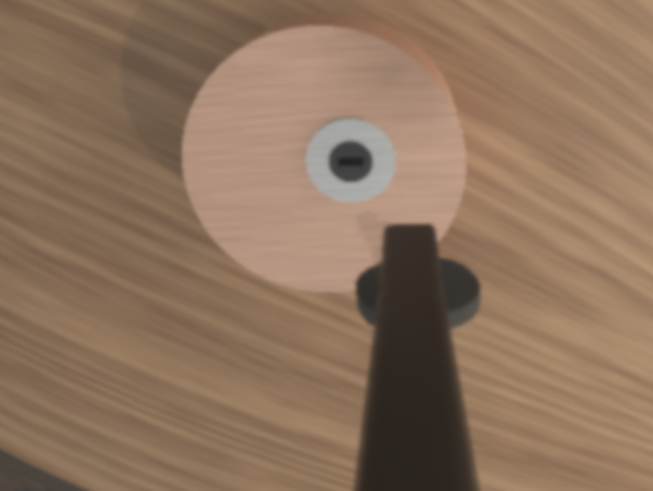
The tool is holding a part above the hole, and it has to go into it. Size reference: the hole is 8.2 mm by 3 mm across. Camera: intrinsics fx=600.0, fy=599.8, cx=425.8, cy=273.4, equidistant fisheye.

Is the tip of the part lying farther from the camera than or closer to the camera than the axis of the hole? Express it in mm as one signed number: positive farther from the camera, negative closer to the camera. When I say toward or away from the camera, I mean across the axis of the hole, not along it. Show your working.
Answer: Tip at [368, 216], hole at [350, 161]
Gap along the axis ≈ 38.9 mm
Pushed straight in, it lands at [374, 159]
Its miss has a component of 5.9 px closer to the camera
Scale that way ≈ 3.04 px/mm
Offset = 5.9 / 3.04 = 1.9 mm
=> -1.9
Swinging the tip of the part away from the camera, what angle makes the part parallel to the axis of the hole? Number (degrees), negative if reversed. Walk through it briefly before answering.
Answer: Tip at [368, 216]
10 mm back along its center line: [378, 231]
If it were straight, that would be at [366, 235]
The difference has a component of 4.6 px closer to the camera
At about 3.8 px/mm, that's 4.6 / 3.8 = 1.2 mm
Its tail end leans asin(1.2 / 10) = 7° that way, so its tip points farther from the camera
=> -7
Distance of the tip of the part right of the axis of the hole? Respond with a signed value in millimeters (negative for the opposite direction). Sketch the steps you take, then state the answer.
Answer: Tip at [368, 216], hole at [350, 161]
Gap along the axis ≈ 38.9 mm
Pushed straight in, it lands at [374, 159]
Its miss has a component of 23.6 px right
Scale that way ≈ 3.27 px/mm
Offset = 23.6 / 3.27 = 7.2 mm
=> 7.2
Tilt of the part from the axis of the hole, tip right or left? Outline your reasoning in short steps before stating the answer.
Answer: Tip at [368, 216]
10 mm back along its center line: [378, 231]
If it were straight, that would be at [366, 235]
The difference has a component of 11.5 px right
At about 4.31 px/mm, that's 11.5 / 4.31 = 2.7 mm
Its tail end leans asin(2.7 / 10) = 16° that way, so its tip points left
=> Left
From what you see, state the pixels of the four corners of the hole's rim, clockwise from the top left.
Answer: [336, 157], [363, 156], [364, 166], [337, 166]
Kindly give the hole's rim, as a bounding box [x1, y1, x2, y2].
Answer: [336, 156, 364, 166]
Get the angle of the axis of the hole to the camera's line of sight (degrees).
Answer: 22°
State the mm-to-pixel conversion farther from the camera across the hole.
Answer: 3.0
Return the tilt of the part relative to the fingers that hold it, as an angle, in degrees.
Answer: 17°
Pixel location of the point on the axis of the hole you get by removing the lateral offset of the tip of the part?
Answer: [338, 218]
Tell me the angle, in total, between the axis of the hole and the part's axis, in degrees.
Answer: 17°
